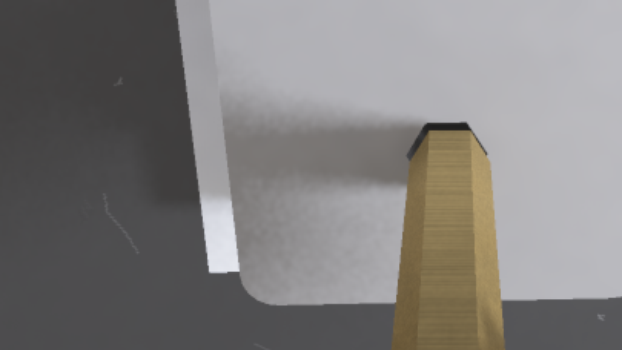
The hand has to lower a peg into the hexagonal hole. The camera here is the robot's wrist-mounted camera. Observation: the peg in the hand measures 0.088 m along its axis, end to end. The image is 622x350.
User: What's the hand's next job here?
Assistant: Move the peg 0.5 mm to the left and 0.5 mm nearer to the camera. Then guide it straight in.
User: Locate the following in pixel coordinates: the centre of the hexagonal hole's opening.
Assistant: (447, 155)
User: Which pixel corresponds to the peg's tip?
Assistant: (450, 160)
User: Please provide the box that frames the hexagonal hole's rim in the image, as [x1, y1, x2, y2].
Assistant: [408, 122, 485, 186]
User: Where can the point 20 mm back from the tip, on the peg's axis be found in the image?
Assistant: (449, 223)
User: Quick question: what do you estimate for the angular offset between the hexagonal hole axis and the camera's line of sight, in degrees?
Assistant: 28
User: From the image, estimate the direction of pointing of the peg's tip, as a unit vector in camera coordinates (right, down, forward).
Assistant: [0.00, -0.30, 0.95]
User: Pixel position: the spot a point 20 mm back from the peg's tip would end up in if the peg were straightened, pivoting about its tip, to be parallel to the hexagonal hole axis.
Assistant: (449, 223)
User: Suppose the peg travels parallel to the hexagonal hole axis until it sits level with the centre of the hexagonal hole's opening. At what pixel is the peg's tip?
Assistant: (450, 157)
